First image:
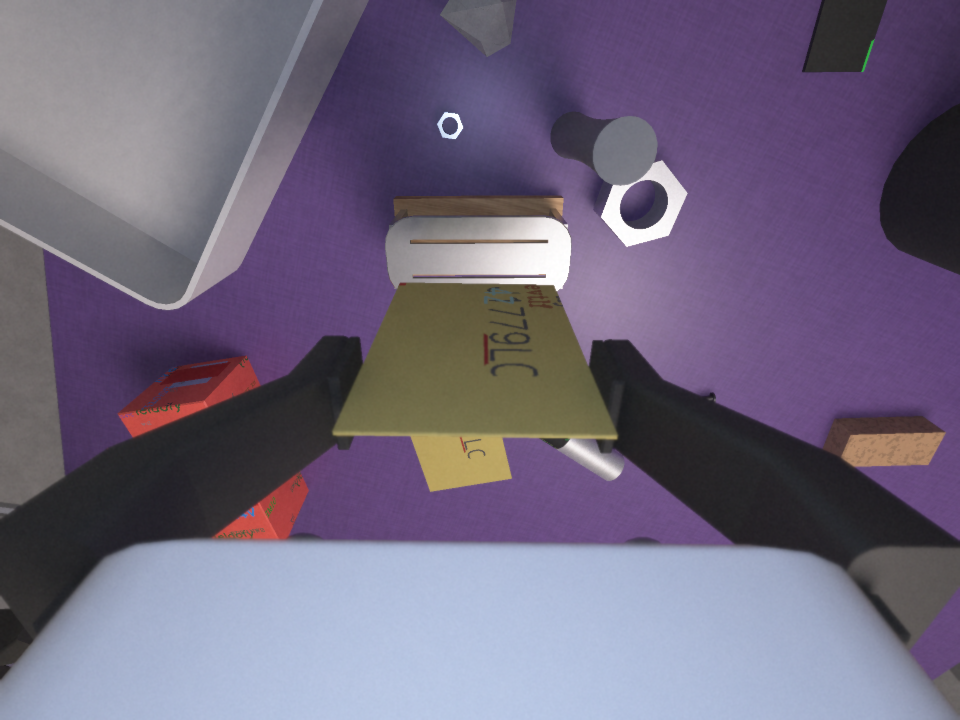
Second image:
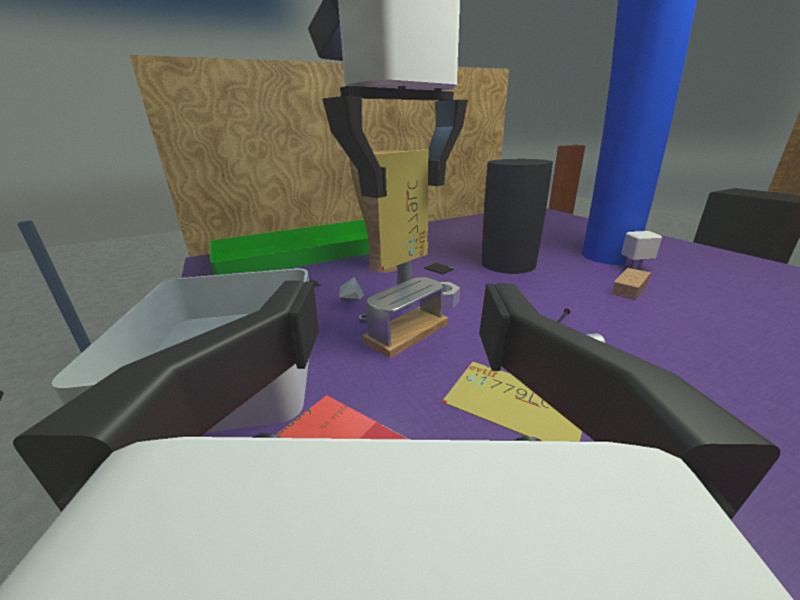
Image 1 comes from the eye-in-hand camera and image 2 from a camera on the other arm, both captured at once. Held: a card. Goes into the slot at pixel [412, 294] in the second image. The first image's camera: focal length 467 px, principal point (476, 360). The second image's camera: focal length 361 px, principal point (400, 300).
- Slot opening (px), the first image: (479, 276)
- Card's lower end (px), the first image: (477, 284)
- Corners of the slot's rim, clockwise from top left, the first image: (414, 274), (544, 274), (544, 278), (414, 278)
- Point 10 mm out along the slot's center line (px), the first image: (479, 284)
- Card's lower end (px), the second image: (405, 262)
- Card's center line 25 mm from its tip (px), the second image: (405, 232)
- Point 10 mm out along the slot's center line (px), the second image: (412, 283)
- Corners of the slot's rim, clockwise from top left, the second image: (389, 304), (431, 284), (433, 285), (390, 304)
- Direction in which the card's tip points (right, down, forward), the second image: [0.03, 0.90, 0.44]
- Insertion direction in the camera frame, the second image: [0.03, 0.90, 0.44]
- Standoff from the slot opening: 28.1 mm
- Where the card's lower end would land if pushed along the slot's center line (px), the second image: (406, 292)
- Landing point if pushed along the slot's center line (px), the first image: (477, 261)
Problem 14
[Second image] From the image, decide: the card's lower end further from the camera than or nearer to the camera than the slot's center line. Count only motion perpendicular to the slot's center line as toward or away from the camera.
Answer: Further
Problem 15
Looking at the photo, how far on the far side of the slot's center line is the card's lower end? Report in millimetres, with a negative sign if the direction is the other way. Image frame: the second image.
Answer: +3.9
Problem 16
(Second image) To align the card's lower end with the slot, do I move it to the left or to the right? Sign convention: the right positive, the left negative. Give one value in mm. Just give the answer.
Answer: +5.0
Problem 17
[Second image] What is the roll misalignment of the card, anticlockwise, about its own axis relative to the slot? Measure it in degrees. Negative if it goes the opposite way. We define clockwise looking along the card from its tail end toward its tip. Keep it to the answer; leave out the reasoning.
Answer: -1
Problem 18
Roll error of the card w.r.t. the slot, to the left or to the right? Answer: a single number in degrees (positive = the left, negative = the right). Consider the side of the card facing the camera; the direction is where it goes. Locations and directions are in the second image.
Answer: +1
